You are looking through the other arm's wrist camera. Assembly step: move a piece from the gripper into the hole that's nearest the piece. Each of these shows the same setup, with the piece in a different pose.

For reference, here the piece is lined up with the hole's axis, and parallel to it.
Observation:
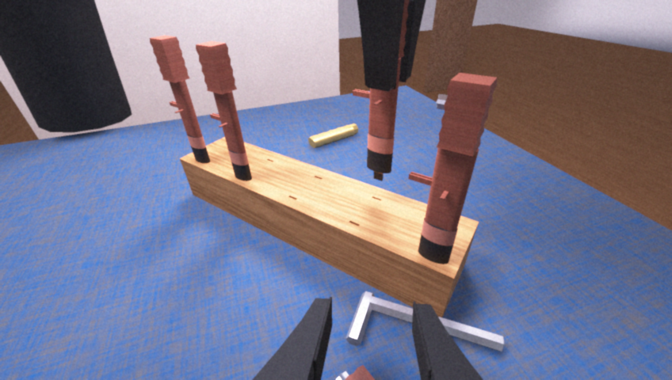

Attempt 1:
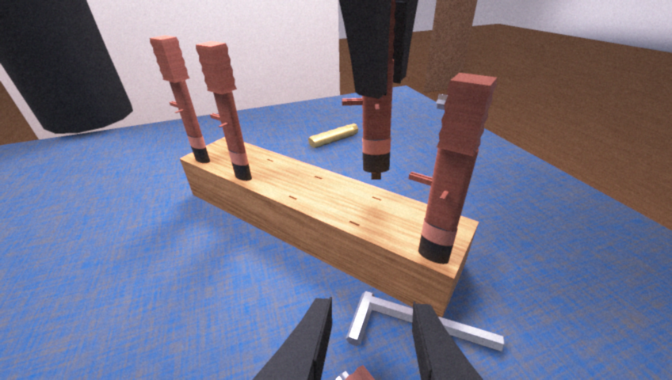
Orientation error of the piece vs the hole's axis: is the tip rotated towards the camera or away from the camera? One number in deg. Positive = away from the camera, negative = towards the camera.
5

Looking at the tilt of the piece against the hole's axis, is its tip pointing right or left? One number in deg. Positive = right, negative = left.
2

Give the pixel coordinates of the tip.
(376,179)

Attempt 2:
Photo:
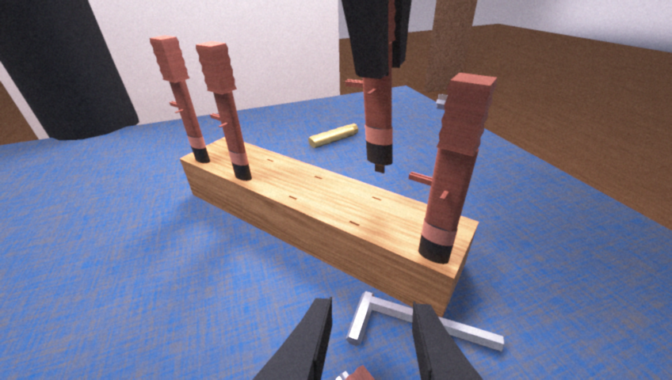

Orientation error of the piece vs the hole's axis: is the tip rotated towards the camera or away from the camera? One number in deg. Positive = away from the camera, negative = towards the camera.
2

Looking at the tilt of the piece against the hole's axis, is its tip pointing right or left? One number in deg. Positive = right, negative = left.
4

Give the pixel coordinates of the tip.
(379,172)

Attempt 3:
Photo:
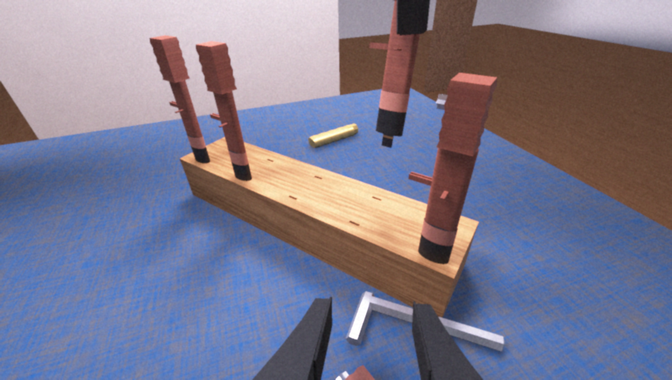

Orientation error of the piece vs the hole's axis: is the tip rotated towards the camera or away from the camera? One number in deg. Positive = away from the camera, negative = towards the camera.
-11

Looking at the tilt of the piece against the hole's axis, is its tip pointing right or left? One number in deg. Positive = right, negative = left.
-5

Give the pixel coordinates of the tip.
(386,146)

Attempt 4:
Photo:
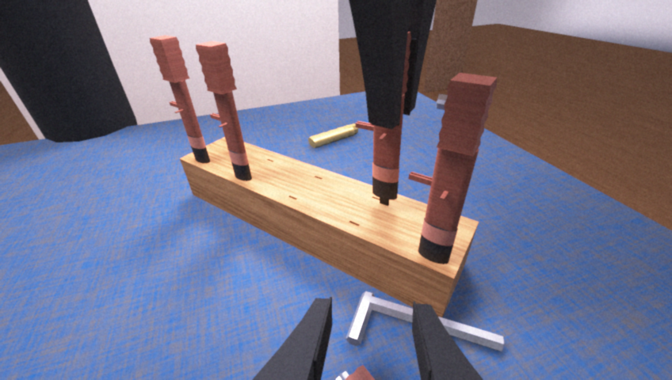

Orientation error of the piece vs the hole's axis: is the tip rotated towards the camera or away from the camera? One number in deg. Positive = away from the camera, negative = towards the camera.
3

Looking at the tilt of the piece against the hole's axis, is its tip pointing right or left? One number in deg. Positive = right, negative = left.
2

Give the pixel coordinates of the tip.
(384,204)

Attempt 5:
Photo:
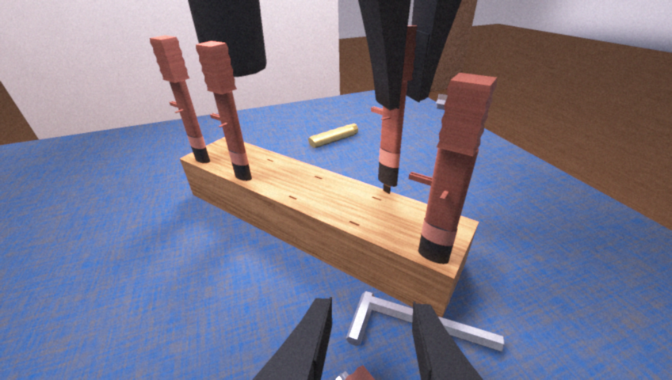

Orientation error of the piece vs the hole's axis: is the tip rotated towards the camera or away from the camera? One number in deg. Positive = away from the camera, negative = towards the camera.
-7

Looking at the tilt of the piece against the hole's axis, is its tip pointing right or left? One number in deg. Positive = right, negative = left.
0

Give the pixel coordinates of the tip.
(386,192)

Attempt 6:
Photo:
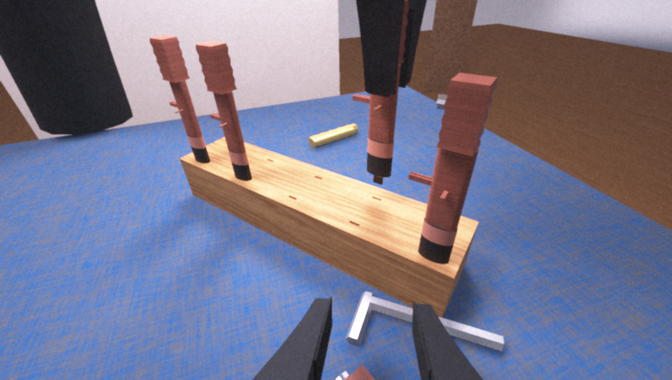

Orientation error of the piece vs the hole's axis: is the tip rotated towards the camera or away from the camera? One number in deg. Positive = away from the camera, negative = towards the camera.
0

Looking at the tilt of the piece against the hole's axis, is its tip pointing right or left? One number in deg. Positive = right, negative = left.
0

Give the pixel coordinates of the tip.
(377,183)

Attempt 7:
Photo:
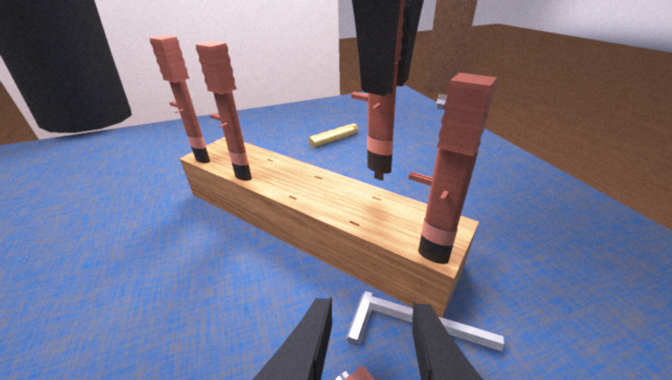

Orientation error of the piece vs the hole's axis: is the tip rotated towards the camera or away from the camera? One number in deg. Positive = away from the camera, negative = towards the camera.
3

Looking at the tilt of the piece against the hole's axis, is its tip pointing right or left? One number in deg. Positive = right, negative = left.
1

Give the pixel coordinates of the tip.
(378,179)
